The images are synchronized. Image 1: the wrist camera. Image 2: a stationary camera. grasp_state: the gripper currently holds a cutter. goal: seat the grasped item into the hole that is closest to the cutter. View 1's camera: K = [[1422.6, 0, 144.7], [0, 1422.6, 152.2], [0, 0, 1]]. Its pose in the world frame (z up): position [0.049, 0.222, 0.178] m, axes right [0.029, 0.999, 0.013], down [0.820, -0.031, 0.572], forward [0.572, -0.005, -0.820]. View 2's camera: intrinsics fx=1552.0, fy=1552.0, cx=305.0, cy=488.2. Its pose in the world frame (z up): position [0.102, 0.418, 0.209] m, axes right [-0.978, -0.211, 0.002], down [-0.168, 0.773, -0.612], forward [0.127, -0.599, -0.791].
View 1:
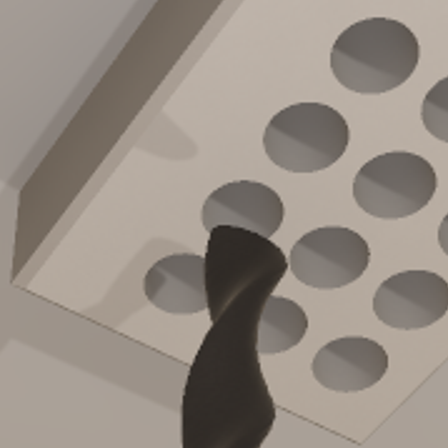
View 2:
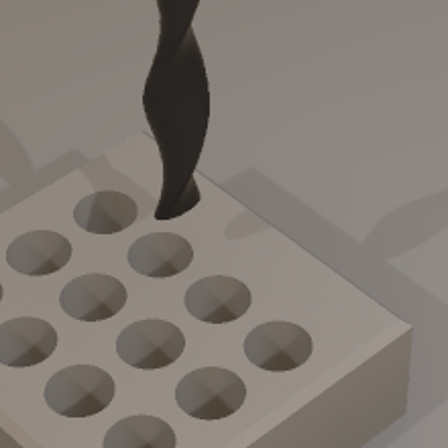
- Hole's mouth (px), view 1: (242, 214)
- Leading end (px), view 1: (248, 245)
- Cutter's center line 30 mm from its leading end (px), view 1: (228, 411)
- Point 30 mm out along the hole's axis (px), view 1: (260, 366)
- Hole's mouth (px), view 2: (160, 254)
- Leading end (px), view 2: (177, 205)
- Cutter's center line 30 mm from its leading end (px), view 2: (175, 38)
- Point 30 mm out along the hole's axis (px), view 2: (146, 113)
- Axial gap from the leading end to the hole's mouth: 12 mm
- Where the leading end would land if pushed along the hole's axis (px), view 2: (181, 257)
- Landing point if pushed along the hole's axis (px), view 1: (242, 191)
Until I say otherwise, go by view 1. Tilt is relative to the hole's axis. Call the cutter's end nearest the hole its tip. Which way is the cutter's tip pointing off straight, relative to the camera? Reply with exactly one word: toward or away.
away
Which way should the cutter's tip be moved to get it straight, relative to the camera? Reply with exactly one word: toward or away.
toward
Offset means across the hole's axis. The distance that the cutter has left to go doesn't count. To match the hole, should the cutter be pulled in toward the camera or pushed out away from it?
Pushed out
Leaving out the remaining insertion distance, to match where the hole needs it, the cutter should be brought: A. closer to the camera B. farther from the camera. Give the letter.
B
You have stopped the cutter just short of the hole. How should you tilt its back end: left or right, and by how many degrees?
Right, 8°
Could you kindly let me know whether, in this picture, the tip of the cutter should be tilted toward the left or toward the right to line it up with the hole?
The tip should be tilted toward the left.
